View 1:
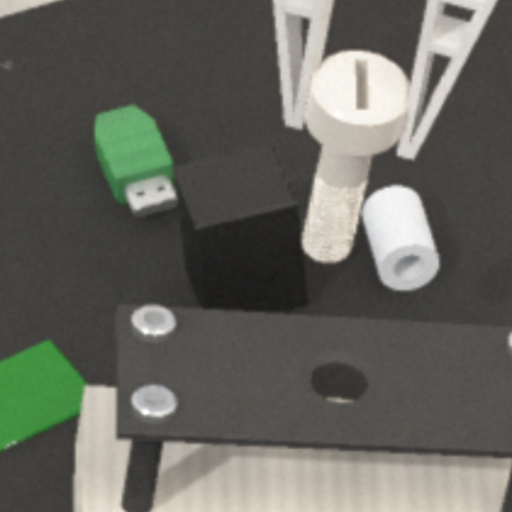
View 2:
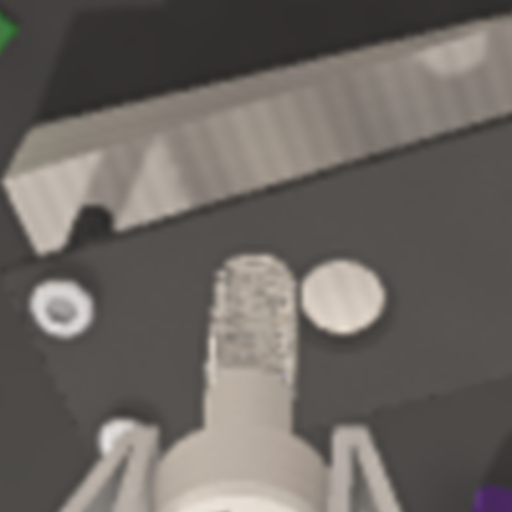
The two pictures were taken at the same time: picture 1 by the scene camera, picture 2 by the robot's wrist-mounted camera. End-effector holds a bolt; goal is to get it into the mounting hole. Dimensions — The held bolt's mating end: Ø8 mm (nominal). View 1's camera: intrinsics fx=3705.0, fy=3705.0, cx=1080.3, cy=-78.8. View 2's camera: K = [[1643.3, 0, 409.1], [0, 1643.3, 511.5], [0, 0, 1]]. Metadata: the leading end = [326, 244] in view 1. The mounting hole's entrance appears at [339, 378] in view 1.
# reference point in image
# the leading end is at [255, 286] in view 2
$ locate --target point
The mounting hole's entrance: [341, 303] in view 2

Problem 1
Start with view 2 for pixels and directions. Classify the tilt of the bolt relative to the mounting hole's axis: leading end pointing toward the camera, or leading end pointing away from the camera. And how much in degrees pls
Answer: Toward, 8 degrees
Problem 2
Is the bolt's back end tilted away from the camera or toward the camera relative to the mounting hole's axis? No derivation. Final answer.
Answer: Away
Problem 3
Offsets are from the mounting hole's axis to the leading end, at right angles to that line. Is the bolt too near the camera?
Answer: Yes
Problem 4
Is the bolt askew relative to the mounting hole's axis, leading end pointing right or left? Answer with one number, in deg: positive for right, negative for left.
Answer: -3
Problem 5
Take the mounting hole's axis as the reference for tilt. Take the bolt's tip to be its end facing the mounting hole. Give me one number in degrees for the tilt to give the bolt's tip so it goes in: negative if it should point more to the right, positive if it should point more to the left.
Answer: -3°
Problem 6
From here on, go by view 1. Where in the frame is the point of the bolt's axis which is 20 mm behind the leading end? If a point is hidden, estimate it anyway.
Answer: [344, 162]
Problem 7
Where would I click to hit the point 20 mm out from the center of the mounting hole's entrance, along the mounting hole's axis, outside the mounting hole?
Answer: [358, 285]
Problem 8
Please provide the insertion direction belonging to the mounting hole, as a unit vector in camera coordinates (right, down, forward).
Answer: [-0.26, 0.80, 0.55]
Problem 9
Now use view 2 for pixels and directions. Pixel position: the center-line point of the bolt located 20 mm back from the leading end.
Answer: [248, 414]
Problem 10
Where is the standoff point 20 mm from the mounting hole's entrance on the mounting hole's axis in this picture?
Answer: [334, 392]
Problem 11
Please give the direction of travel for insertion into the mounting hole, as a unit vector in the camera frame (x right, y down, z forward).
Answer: [0.00, -0.56, 0.83]
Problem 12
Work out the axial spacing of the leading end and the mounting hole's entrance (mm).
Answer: 17 mm
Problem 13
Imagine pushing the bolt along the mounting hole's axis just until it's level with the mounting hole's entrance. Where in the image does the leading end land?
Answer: [268, 214]
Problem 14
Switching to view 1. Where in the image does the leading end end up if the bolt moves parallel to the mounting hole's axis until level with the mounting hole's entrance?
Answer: [310, 324]
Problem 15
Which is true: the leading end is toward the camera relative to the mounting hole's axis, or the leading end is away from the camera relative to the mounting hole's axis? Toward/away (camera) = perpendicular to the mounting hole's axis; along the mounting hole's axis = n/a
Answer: Away
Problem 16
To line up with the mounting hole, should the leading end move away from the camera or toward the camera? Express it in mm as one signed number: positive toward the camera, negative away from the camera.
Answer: 11
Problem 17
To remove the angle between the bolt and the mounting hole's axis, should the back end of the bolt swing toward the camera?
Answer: No
